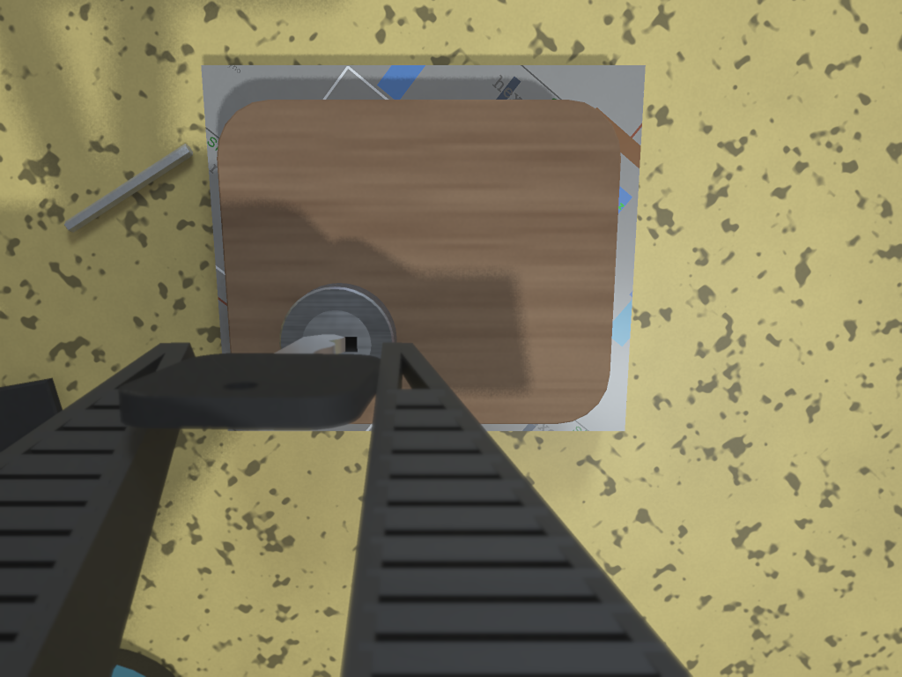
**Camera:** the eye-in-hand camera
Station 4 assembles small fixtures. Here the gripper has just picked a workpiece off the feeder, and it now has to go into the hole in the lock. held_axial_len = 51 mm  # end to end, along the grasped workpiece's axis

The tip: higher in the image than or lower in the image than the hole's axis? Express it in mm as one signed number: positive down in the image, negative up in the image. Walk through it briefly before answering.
Tip at x=328, y=341, hole at x=336, y=344
Gap along the axis ≈ 9.7 mm
Pushed straight in, it lands at x=337, y=331
Its miss has a component of 13.1 px up in the image
Scale that way ≈ 4.96 px/mm
Offset = 13.1 / 4.96 = 2.6 mm
Final answer: -2.6
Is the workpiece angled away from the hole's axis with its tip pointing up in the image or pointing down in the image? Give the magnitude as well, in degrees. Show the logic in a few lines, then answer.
Tip at x=328, y=341
50 mm back along its center line: x=226, y=411
If it were straight, that would be at x=247, y=438
The difference has a component of 26.2 px up in the image
At about 8.73 px/mm, that's 26.2 / 8.73 = 3.0 mm
Its tail end leans asin(3.0 / 50) = 3° that way, so its tip points down in the image
Final answer: Down, 3°
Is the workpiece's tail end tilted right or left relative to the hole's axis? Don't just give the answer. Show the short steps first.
Tip at x=328, y=341
50 mm back along its center line: x=226, y=411
If it were straight, that would be at x=247, y=438
The difference has a component of 20.3 px left
At about 9.14 px/mm, that's 20.3 / 9.14 = 2.2 mm
Its tail end leans asin(2.2 / 50) = 3° that way, so its tip points right
Final answer: Left
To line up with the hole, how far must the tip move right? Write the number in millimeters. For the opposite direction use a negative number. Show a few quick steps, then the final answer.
Tip at x=328, y=341, hole at x=336, y=344
Gap along the axis ≈ 9.7 mm
Pushed straight in, it lands at x=337, y=331
Its miss has a component of 1.6 px right
Scale that way ≈ 5.07 px/mm
Offset = 1.6 / 5.07 = 0.3 mm
Final answer: -0.3
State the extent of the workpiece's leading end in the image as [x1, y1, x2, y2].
[322, 334, 335, 348]
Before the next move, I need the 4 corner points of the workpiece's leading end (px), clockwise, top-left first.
x=322, y=334, x=335, y=334, x=335, y=348, x=322, y=348
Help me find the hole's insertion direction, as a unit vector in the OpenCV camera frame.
[0.00, -0.21, 0.98]
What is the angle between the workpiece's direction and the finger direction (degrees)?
37°
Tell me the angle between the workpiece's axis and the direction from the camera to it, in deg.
16°
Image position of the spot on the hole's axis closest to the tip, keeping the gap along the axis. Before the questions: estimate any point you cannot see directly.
x=327, y=355
